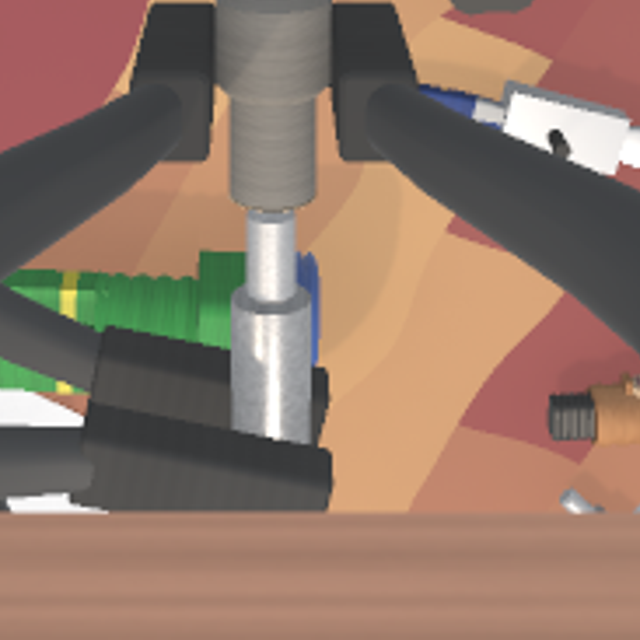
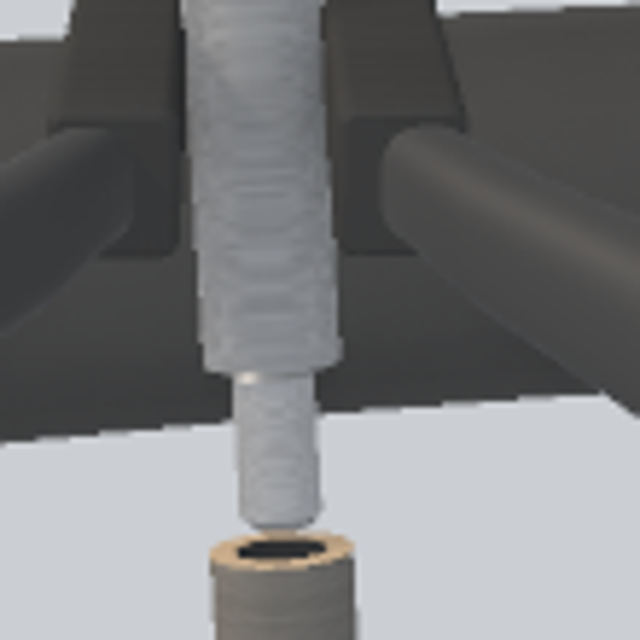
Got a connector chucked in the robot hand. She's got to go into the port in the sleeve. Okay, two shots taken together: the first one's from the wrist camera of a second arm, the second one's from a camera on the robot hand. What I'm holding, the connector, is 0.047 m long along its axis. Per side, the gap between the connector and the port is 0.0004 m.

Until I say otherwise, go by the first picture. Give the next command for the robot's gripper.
It's lined up and straight, so slide it straight in.
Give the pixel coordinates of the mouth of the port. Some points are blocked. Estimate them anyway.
[272, 193]
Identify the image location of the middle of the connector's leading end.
[271, 207]
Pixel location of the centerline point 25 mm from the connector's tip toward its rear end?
[271, 407]
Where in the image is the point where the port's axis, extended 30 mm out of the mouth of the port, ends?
[272, 433]
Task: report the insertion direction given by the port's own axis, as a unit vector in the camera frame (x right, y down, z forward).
[0.00, -0.96, -0.27]
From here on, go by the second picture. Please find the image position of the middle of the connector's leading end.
[281, 525]
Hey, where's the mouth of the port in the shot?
[281, 549]
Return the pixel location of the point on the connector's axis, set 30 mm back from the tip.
[254, 77]
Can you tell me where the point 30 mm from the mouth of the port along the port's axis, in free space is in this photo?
[254, 102]
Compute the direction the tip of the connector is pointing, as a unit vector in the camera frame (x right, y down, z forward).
[0.06, 1.00, 0.05]
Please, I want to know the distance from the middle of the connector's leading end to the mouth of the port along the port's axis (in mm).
1.7 mm
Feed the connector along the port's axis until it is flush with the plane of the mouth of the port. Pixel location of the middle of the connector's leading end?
[283, 550]
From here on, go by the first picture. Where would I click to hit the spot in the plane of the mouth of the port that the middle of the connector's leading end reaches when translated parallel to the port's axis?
[271, 193]
